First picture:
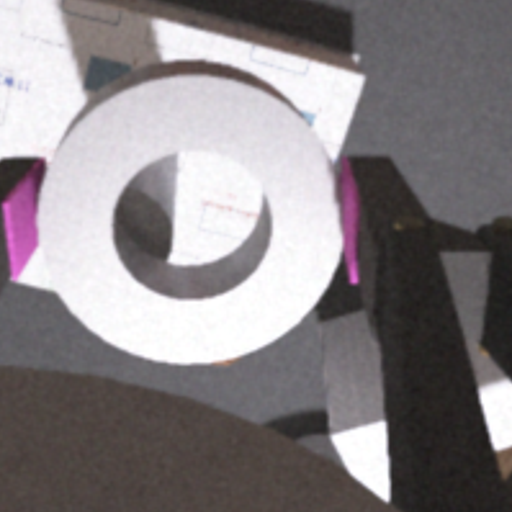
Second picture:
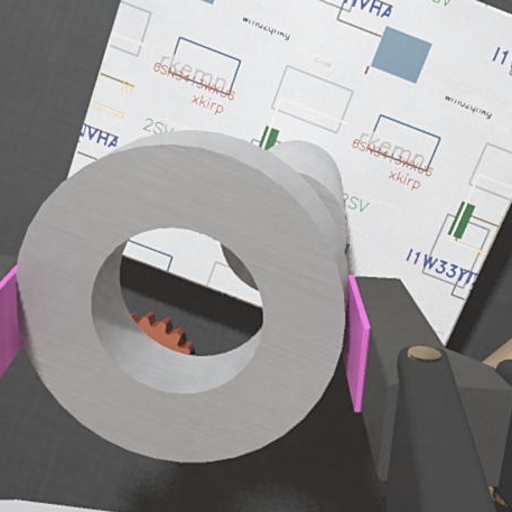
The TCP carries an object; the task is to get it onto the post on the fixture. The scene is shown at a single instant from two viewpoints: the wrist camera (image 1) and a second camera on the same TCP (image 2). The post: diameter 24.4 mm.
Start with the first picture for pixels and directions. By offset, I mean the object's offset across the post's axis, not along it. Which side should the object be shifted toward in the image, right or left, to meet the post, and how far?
Left, 13.9 mm
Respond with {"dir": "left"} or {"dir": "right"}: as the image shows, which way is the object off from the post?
{"dir": "right"}
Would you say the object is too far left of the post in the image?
No
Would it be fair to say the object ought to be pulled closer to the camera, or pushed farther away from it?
pushed
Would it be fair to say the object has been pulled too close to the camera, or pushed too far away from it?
pulled
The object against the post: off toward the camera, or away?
toward the camera
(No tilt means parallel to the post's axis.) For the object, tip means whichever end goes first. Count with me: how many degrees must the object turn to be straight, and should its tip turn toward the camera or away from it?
4 degrees, toward the camera.
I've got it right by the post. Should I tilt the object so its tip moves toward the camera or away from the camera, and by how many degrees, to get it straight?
Tip toward the camera, 4°
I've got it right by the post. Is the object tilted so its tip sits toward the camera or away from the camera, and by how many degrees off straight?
Tip away from the camera, 4°
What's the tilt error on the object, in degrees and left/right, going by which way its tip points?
2° left
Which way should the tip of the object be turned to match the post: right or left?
Right
